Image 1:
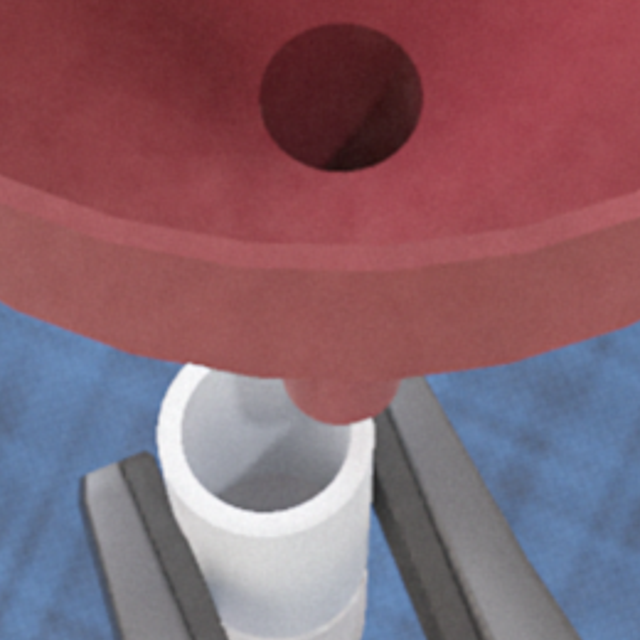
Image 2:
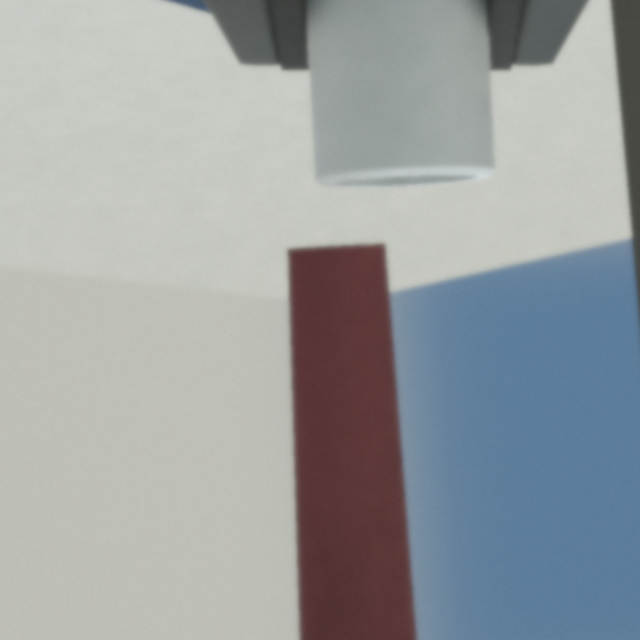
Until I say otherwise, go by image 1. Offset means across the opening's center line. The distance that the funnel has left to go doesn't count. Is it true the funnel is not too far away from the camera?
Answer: No
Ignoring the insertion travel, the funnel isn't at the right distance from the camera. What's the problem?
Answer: It's too far from the camera.
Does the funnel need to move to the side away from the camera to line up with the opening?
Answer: No
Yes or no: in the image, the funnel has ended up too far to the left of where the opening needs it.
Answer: No
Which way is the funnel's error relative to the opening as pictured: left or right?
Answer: Right
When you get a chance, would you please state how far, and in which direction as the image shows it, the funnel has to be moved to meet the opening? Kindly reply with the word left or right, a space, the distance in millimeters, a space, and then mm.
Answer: left 4.9 mm
